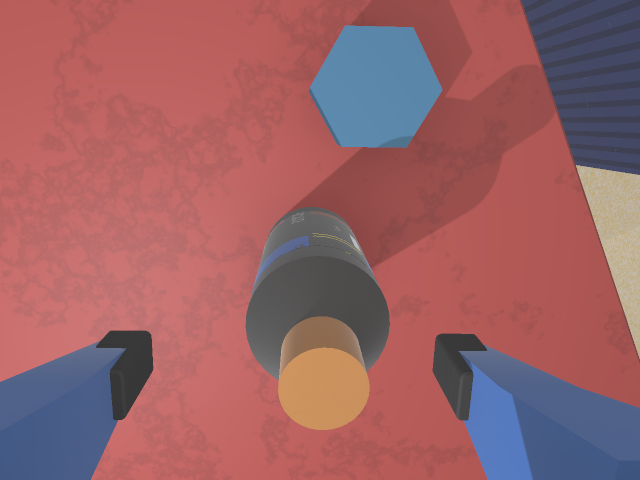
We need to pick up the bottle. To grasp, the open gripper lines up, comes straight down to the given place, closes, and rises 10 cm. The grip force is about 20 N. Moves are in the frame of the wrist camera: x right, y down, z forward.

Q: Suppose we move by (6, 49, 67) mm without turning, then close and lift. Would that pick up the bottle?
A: No.

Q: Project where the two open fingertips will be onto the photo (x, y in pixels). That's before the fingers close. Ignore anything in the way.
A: (234, 443) and (407, 443)

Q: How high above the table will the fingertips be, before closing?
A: 140 mm

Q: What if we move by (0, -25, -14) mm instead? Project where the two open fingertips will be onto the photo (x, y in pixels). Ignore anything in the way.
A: (128, 236) and (449, 242)

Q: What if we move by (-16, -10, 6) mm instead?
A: (91, 302) and (359, 305)

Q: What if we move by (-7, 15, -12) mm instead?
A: (98, 444) and (414, 444)

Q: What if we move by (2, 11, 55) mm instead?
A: (215, 346) and (401, 348)

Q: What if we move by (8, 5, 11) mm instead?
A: (201, 362) and (455, 364)

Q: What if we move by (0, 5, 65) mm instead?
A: (215, 323) and (391, 325)

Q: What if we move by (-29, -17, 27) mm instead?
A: (79, 268) and (307, 272)
